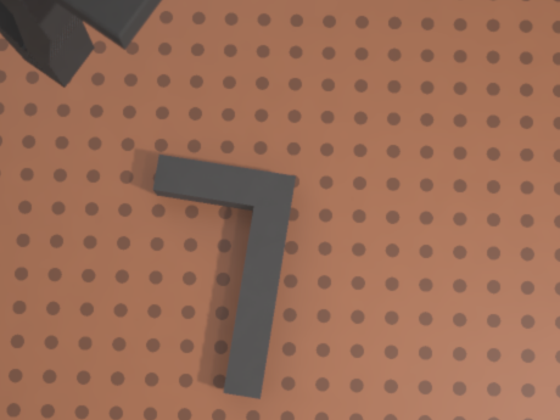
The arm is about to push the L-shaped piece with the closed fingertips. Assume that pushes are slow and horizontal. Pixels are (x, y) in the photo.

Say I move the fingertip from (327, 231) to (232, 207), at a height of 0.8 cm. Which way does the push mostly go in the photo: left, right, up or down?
left

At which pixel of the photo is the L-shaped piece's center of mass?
(243, 252)

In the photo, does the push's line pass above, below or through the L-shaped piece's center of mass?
Above it

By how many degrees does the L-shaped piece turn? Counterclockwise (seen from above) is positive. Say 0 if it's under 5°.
30
